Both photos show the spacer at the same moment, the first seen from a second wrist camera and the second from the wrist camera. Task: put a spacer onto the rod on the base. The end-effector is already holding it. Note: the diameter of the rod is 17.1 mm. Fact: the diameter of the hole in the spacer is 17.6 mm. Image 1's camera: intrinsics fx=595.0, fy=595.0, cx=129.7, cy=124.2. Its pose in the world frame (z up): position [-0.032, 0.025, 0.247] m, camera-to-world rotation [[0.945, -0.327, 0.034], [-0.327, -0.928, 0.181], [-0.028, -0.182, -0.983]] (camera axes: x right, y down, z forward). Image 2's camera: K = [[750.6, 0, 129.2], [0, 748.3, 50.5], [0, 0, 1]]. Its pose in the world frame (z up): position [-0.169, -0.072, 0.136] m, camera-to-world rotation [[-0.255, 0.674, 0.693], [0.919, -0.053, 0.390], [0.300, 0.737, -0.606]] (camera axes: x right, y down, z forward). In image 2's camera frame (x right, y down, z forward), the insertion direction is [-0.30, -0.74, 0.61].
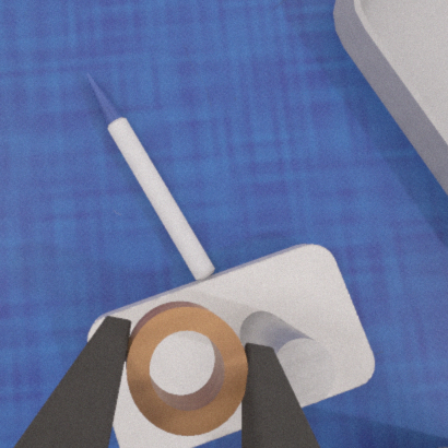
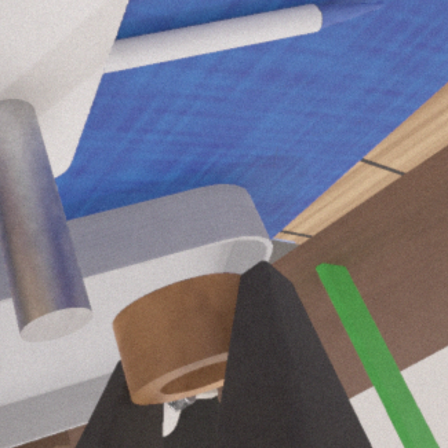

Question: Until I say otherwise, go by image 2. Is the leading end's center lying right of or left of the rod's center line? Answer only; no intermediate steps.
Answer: Right
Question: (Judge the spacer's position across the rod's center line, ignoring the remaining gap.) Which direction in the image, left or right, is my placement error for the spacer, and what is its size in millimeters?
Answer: Right, 26 mm
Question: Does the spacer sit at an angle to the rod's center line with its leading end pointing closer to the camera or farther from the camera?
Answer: Closer
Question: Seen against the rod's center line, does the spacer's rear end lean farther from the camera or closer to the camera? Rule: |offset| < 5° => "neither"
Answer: neither
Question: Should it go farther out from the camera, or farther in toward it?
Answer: Farther out from the camera, 23 mm.
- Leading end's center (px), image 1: x=180, y=358
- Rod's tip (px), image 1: x=304, y=370
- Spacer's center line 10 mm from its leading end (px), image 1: x=185, y=366
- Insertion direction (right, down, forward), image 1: [0.03, 0.18, 0.98]
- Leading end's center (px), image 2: x=180, y=303
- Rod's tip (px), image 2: x=57, y=325
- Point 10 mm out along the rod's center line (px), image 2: x=68, y=368
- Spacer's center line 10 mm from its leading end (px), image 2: x=197, y=354
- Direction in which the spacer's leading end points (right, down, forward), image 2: [-0.28, -0.77, 0.57]
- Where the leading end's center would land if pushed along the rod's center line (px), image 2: x=160, y=247
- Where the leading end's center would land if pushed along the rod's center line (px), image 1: x=178, y=349
